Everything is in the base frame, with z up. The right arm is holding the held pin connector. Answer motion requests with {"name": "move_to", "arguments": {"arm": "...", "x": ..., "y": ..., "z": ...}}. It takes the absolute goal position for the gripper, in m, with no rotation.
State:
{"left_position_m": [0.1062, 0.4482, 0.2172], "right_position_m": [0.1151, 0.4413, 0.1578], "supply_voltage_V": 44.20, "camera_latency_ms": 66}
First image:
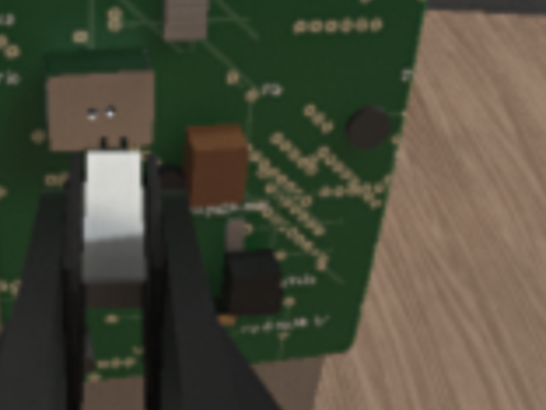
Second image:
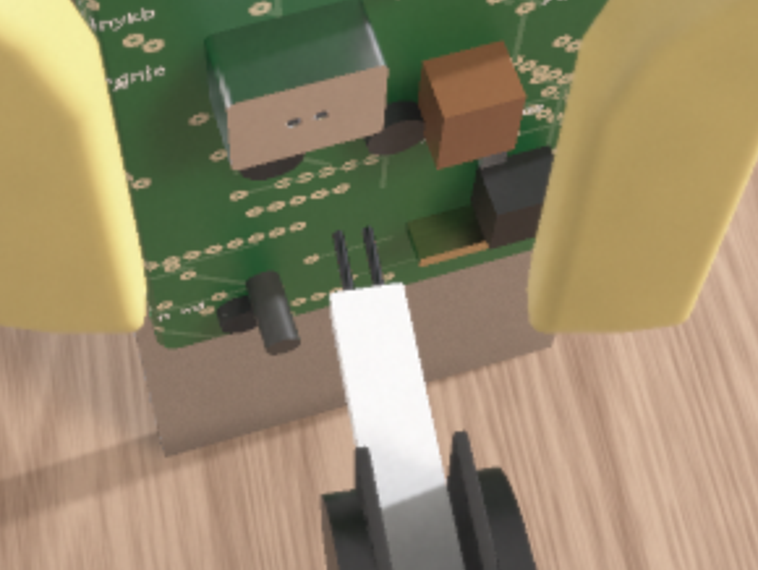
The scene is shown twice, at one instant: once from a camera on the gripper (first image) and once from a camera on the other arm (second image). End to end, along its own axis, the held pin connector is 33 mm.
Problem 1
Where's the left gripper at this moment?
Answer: [0.1062, 0.4482, 0.2172]
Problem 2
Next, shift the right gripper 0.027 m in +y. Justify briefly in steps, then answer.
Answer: Now at [0.1151, 0.4413, 0.1578]
Move by [0.0000, 0.0270, 0.0000]
x: 0.1151 + 0.0000 = 0.1151
y: 0.4413 + 0.0270 = 0.4683
z: 0.1578 + 0.0000 = 0.1578
Answer: {"name": "move_to", "arguments": {"arm": "right", "x": 0.1151, "y": 0.4683, "z": 0.1578}}
